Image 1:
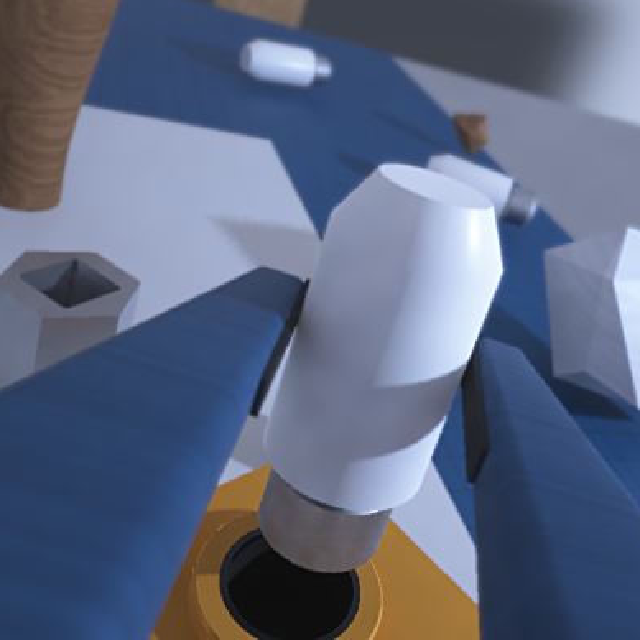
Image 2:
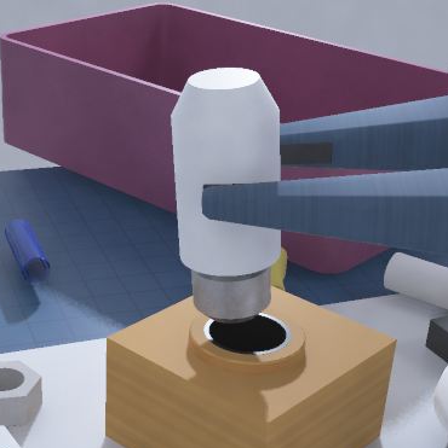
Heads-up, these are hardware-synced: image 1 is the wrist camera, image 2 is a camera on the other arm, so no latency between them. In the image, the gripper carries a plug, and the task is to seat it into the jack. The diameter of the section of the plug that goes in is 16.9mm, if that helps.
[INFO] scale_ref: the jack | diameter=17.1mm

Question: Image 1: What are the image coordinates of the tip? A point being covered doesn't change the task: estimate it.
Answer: (314, 538)
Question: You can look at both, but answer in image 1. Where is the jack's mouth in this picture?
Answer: (291, 581)
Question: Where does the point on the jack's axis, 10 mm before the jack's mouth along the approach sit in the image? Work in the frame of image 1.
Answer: (312, 528)
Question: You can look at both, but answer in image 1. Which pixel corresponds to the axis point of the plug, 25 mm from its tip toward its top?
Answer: (368, 381)
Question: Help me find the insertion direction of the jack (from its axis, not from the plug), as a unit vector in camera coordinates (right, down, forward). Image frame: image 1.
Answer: [-0.33, 0.87, 0.38]
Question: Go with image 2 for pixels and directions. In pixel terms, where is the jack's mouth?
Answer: (247, 332)
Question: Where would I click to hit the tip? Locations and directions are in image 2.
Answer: (232, 309)
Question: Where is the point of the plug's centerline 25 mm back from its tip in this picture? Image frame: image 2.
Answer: (228, 205)
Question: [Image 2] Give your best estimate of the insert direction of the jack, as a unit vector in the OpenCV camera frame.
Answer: [-0.03, 0.87, 0.50]
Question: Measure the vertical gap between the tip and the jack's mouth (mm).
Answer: 4.7
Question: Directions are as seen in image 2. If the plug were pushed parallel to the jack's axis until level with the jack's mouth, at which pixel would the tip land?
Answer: (230, 328)
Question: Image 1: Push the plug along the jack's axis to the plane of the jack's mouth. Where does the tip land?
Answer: (305, 562)
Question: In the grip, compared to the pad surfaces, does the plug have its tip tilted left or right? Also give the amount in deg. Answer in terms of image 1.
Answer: 1 degree right
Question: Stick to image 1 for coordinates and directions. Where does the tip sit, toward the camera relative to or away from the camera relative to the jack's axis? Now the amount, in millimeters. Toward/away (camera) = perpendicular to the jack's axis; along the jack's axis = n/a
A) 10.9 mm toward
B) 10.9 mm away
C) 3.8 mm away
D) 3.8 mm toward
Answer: C
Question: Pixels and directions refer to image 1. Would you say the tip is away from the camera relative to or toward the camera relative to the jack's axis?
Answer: away
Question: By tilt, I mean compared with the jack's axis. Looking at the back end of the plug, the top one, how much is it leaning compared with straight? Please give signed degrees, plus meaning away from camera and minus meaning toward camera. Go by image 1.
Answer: +6°
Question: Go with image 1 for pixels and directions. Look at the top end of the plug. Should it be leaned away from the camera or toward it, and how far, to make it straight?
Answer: Toward the camera, 6 degrees
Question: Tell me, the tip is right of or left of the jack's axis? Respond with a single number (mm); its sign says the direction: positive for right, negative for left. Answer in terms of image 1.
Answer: 0.8
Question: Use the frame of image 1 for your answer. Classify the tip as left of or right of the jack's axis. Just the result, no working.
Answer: right
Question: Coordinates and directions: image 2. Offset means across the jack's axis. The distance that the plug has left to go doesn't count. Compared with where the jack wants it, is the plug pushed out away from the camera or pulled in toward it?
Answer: Pushed out
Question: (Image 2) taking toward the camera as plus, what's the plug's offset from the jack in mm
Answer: -1.1 mm
